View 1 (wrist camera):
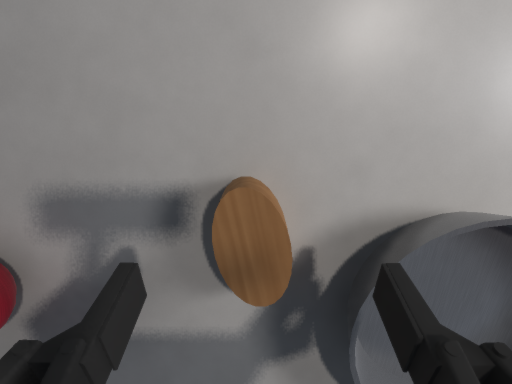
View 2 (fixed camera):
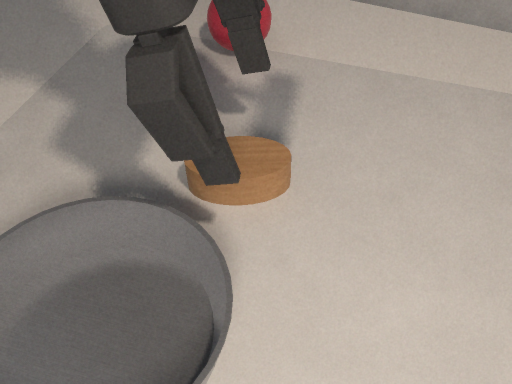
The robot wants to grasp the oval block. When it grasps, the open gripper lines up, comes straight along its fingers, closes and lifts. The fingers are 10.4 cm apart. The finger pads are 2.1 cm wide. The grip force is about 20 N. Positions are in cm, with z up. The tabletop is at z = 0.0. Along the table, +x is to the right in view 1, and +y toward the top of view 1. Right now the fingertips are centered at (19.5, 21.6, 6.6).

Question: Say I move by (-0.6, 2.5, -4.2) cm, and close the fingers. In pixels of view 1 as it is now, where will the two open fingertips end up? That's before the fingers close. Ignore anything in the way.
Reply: (155, 198) and (341, 198)

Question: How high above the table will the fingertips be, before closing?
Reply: 2.4 cm

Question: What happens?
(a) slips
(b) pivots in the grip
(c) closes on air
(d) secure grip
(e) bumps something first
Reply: d
